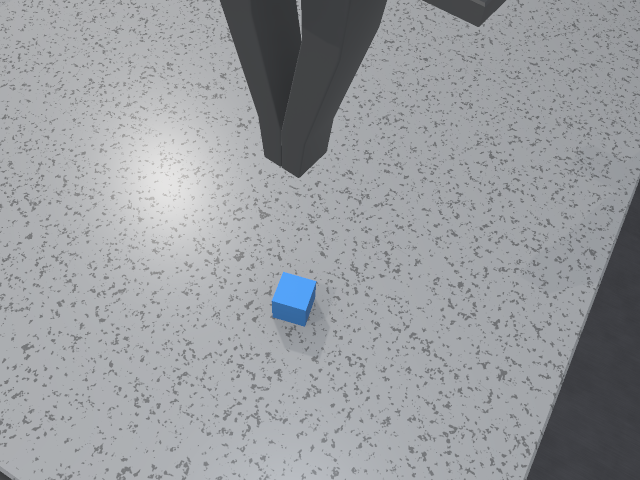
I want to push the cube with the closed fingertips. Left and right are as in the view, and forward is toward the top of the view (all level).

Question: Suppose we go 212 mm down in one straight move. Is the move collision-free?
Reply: No.
